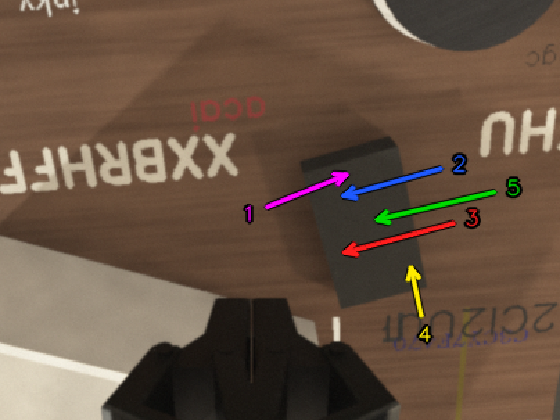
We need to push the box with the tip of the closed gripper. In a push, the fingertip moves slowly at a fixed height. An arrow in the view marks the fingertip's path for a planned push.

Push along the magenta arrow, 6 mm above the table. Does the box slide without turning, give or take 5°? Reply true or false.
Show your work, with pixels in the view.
The push goes from (267, 207) to (345, 174).
In the view, it goes mostly right.
The center of mass is at (364, 225). Projected to the push's height, it's at (362, 221).
The push's line passes above the center of mass.
Pushing right, above the center of mass, turns it clockwise.
Answer: false
